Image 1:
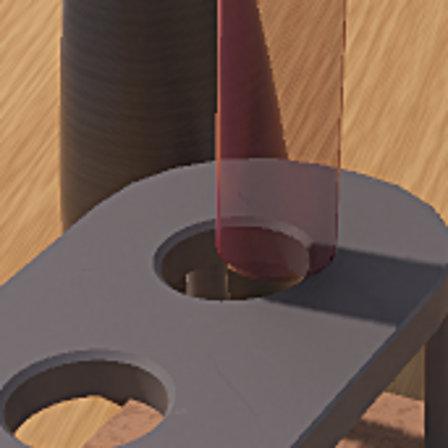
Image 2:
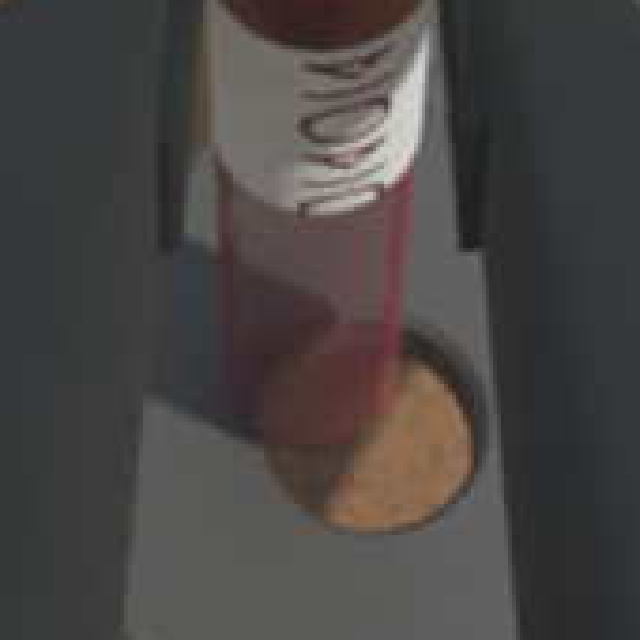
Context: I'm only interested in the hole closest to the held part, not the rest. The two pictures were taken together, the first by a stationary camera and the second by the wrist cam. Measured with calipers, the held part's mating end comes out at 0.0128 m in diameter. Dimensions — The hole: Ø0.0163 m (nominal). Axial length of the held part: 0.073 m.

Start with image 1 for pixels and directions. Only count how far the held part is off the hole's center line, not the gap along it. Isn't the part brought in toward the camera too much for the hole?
Yes

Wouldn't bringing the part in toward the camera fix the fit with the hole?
No

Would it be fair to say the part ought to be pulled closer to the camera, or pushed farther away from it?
pushed

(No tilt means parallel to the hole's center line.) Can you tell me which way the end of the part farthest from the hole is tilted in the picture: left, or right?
Right

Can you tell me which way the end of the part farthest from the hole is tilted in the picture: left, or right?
Right

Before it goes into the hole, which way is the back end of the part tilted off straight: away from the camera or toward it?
The back end is tilted 2° away from the camera.

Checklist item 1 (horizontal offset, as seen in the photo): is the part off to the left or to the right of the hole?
Right
